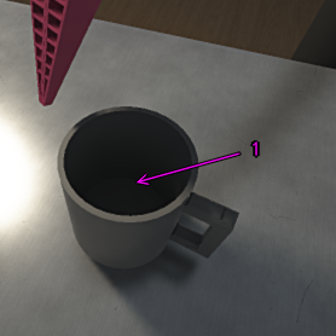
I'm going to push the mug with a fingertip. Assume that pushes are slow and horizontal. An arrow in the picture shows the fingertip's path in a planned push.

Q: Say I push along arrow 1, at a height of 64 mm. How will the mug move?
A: It slides along with almost no turn.
